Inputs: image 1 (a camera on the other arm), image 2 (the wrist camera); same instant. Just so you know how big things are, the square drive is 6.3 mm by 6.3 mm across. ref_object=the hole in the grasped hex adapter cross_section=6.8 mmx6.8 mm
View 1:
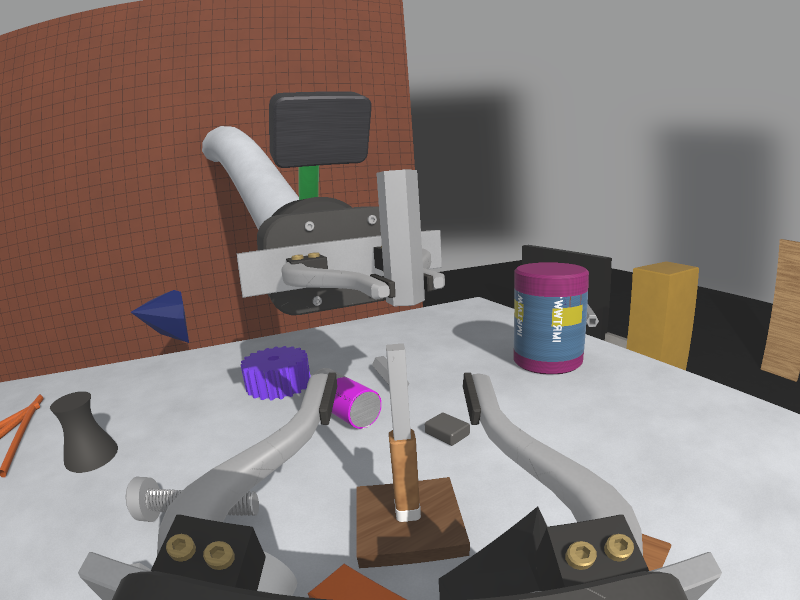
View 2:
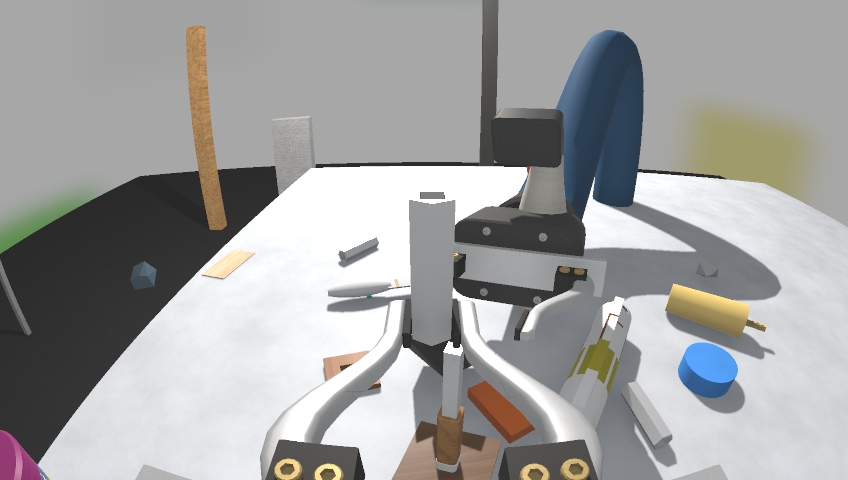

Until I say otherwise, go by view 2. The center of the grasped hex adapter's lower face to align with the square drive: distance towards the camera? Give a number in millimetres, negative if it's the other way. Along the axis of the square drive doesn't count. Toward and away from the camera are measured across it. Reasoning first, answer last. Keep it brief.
View 2: bottom at x=431, y=332, square drive at x=454, y=348
View 1: bottom at x=405, y=301, square drive at x=395, y=347
Let g be the gap along the axis, d the offset away from view 2's camera, and s the offset to the right in view 2
s ≈ -7.9 mm
In view 2 it looks 4.7 mm out along the axis: 0.76 g + 0.65 d + 0.02 s = 4.7
In view 1 it looks 16.0 mm out along the axis: 0.93 g - 0.34 d - 0.12 s = 16.0
Solving: g = 13.3 mm, d = -8.0 mm
So: -8.0
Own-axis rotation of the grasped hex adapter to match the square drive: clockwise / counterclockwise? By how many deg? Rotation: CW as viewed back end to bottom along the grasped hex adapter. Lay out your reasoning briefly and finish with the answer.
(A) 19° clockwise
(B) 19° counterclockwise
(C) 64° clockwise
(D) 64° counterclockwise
Across its bottom, its midline runs from x=412, y=332 to x=450, y=332
Matched to the square drive, that would run from x=414, y=329 to x=449, y=336
So it's rolled about 19° counterclockwise
So: A
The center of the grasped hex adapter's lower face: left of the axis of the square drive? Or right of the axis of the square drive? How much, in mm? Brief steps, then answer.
Bottom at x=431, y=332, square drive at x=454, y=348
Gap along the axis ≈ 13.3 mm
Pushed straight on, it lands at x=431, y=362
Its miss has a component of 22.4 px left
Scale that way ≈ 2.85 px/mm
Offset = 22.4 / 2.85 = 7.9 mm
So: 7.9 mm left
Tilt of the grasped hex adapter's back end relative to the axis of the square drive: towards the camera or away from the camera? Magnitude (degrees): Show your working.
If it were straight, the grasped hex adapter would be seen about 51° from end-on
It's seen about 51° from end-on
Its back end leans 51 - 51 = 0°
So: 0°
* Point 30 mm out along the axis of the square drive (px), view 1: x=389, y=261
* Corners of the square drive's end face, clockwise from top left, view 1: x=385, y=344, x=403, y=343, x=405, y=349, x=386, y=351
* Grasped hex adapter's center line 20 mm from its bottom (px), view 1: x=401, y=246
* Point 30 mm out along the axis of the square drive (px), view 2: x=457, y=277
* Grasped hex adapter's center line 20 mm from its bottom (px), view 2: x=431, y=280
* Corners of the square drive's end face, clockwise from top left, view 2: x=448, y=341, x=465, y=344, x=460, y=355, x=443, y=352
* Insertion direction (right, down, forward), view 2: [0.00, 0.92, 0.39]
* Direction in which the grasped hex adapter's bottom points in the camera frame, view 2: [0.00, 0.92, 0.39]
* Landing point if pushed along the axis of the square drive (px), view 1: x=407, y=336
